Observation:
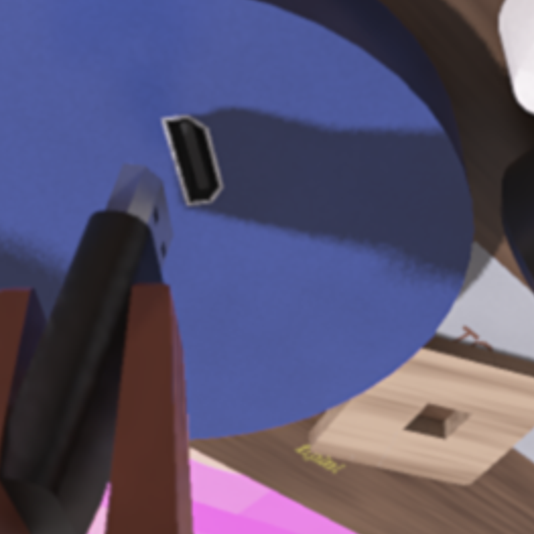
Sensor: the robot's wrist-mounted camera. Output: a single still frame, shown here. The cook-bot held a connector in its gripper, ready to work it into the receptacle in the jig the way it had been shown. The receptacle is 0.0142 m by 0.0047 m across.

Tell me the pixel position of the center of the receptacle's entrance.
(195, 161)
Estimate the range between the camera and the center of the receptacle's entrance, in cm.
13.8 cm
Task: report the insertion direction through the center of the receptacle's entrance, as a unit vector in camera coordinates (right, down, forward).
[-0.03, -0.82, 0.57]
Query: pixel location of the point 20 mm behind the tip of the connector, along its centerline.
(104, 335)
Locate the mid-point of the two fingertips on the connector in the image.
(93, 312)
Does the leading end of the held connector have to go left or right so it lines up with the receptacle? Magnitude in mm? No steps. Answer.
5.3 mm right
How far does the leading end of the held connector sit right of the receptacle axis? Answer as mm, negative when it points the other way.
-5.3
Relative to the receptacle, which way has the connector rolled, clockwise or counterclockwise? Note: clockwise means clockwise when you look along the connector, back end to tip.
clockwise
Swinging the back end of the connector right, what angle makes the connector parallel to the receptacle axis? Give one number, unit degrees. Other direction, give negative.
+13
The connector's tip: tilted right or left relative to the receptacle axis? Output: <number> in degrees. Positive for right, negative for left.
+13
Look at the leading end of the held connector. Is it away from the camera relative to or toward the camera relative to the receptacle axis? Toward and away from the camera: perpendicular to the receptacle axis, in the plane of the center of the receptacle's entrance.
toward
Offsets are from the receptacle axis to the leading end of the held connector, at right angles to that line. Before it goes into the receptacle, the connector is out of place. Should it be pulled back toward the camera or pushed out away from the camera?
Pushed out
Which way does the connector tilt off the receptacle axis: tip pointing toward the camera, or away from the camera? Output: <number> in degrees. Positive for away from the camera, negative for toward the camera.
-5
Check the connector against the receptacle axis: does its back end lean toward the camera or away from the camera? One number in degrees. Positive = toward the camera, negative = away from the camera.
-5
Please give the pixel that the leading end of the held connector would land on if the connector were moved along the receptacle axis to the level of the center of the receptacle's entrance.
(154, 153)
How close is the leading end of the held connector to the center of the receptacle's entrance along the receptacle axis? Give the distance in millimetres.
9.3 mm
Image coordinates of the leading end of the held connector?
(151, 204)
